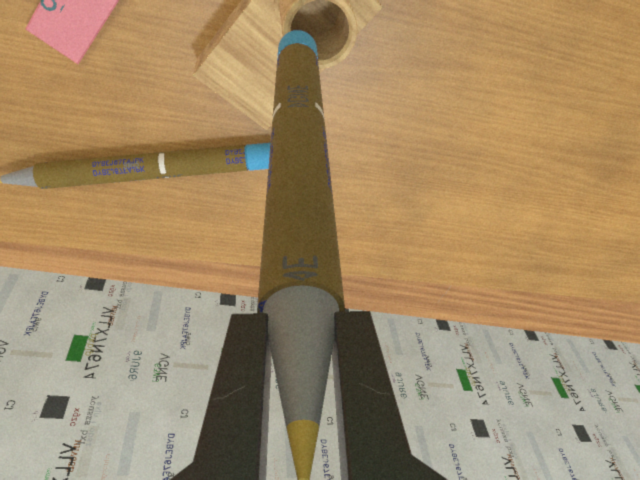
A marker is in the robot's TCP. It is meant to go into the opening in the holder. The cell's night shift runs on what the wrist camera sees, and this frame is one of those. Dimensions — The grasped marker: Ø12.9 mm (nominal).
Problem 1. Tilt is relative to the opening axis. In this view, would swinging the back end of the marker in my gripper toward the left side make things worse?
Yes
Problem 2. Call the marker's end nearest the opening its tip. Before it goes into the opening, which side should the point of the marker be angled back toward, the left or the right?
It should be angled back toward the left.
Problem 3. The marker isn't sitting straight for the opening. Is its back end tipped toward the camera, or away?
Toward
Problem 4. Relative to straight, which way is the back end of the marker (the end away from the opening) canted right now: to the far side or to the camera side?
Camera side
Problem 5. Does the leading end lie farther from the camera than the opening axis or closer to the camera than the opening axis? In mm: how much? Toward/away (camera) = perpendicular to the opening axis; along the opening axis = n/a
1.6 mm farther
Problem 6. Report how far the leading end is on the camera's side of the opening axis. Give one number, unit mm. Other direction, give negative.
-1.6
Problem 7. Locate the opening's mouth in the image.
[320, 32]
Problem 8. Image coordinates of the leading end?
[297, 49]
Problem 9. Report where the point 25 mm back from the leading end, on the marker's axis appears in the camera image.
[297, 78]
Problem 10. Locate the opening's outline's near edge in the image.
[314, 1]
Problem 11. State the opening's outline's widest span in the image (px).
61
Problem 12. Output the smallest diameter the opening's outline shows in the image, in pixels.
58
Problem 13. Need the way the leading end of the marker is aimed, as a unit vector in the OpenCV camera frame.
[-0.04, -0.64, 0.76]
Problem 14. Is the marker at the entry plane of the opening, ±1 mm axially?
No
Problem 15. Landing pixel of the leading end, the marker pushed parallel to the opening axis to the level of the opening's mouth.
[296, 43]
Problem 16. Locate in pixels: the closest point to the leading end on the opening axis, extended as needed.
[321, 38]
